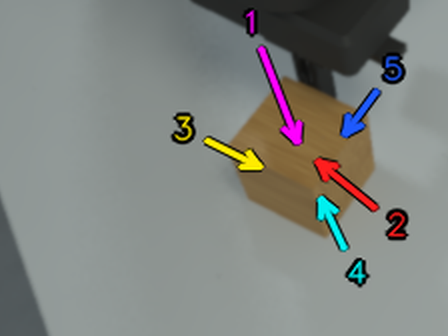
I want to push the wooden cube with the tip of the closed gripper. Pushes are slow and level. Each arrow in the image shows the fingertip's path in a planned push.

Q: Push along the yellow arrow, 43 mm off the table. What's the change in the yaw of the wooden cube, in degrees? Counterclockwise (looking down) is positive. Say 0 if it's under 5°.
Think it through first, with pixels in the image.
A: The push goes from (207, 140) to (259, 166).
In the image, it goes mostly right.
The center of mass is at (305, 158). Projected to the push's height, it's at (300, 140).
The push's line passes below the center of mass.
Pushing right, below the center of mass, turns it counterclockwise.
Answer: 26
